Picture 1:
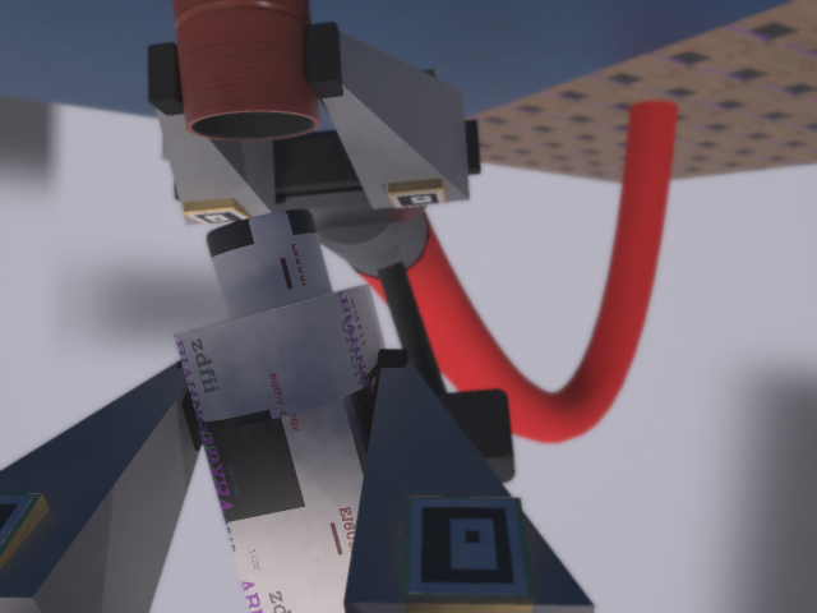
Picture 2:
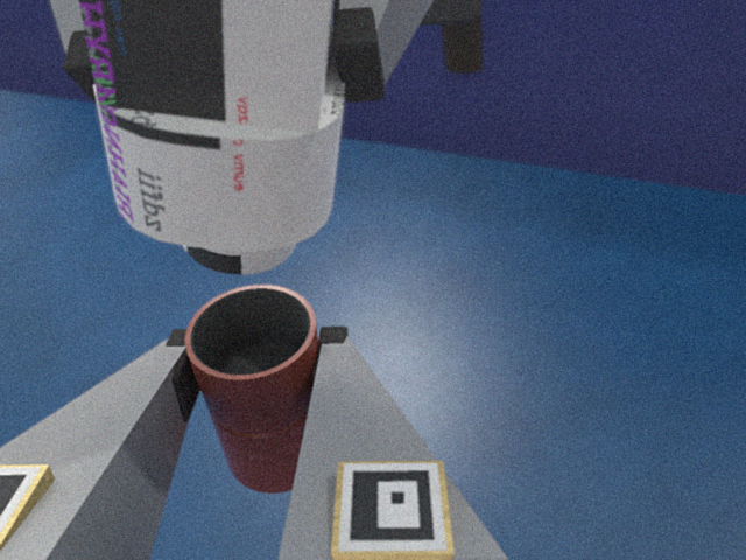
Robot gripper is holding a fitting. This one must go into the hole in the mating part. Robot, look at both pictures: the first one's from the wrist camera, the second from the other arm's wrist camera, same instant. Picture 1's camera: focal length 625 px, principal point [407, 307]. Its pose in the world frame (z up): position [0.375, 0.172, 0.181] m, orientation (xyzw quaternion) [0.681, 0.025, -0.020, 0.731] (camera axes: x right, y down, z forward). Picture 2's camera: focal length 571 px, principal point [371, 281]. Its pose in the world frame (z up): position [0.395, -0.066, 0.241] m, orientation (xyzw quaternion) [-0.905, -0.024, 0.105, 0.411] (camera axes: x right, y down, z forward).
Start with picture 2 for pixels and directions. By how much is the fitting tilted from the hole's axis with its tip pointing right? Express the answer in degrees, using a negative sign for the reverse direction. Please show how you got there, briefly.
Tip at [240, 238]
30 mm back along its center line: [238, 109]
If it were straight, that would be at [210, 106]
The difference has a component of 26.5 px right
At about 5.61 px/mm, that's 26.5 / 5.61 = 4.7 mm
Its tail end leans asin(4.7 / 30) = 9° that way, so its tip points left
So: -9

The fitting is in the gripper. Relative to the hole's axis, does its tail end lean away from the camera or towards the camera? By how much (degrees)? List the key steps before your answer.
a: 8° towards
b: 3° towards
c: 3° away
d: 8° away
If it were straight, the fitting would be seen about 54° from end-on
It's seen about 51° from end-on
Its tail end leans 54 - 51 = 3° towards the camera, so its tip points away from the camera
So: b

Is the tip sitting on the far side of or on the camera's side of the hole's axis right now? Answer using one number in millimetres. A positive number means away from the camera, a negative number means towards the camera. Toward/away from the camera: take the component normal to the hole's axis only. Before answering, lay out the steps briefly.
Picture 2: tip at [240, 238], hole at [251, 328]
Picture 1: tip at [258, 222], hole at [254, 127]
Let g be the gap along the axis, d the offset away from picture 2's camera, and s the offset to the right in picture 2
s ≈ 2.3 mm
In picture 2 it looks 19.4 mm out along the axis: 0.71 g + 0.7 d - 0.01 s = 19.4
In picture 1 it looks 20.9 mm out along the axis: 0.98 g - 0.17 d - 0.13 s = 20.9
Solving: g = 22.5 mm, d = 4.9 mm
So: 4.9

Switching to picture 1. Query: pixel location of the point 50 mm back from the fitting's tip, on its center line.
[315, 431]

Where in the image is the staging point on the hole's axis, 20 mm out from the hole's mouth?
[262, 213]

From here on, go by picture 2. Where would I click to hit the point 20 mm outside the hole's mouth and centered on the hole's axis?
[235, 263]

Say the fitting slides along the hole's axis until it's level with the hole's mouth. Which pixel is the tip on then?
[257, 312]

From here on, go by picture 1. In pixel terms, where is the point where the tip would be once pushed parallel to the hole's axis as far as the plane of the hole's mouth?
[249, 121]

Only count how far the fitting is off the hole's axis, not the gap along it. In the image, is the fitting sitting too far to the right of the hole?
No

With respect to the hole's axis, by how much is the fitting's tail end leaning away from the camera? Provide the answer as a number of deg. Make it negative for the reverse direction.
-3

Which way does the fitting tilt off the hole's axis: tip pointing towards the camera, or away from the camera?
away

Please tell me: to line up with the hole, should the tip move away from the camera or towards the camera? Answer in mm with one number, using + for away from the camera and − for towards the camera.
5.2

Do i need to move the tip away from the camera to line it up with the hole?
yes
